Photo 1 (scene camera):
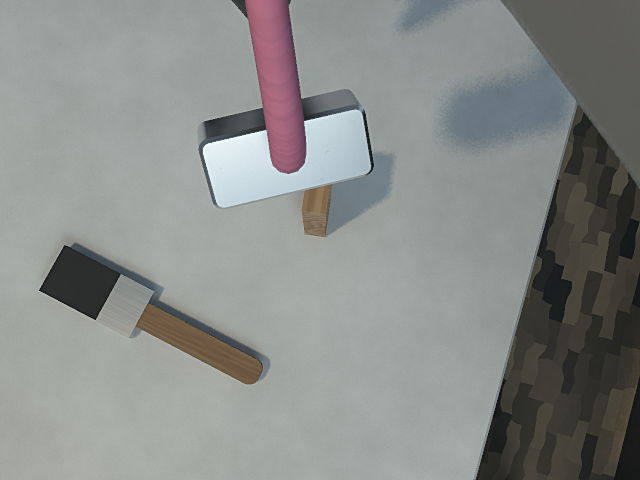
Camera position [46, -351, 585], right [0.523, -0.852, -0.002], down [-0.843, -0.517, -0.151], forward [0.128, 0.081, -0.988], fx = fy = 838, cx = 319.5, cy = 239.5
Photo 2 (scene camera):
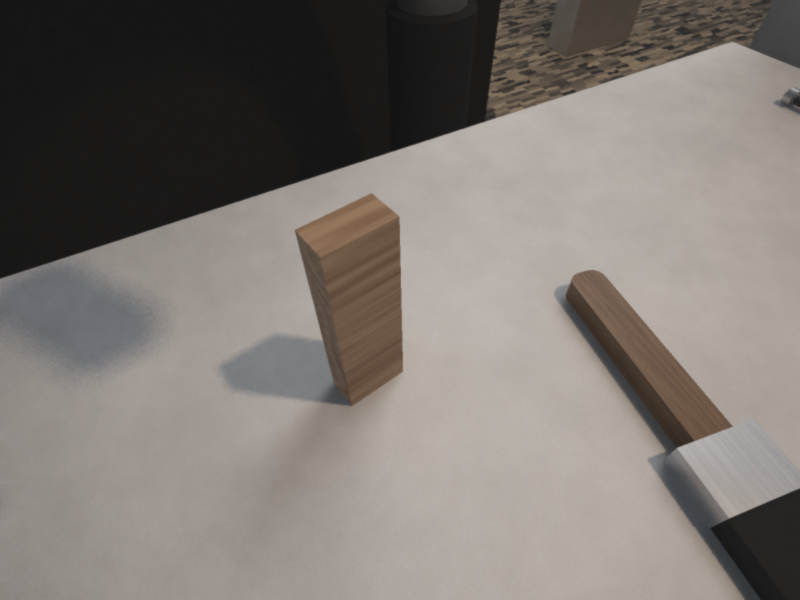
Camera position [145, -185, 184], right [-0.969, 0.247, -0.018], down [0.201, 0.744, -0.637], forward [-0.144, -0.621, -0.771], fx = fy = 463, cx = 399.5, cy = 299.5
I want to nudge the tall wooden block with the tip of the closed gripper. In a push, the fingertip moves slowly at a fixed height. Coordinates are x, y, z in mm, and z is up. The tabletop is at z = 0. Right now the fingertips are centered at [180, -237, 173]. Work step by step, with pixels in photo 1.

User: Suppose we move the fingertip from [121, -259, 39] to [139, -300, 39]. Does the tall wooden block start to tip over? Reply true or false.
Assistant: Center of mass: [317, 204]
Path: [263, 197] to [329, 207]
The push is 39 mm up, and the edge of the base is 7 mm past the center of mass.
Tipping takes table friction over about 0.2, and most tables have more.
Answer: true
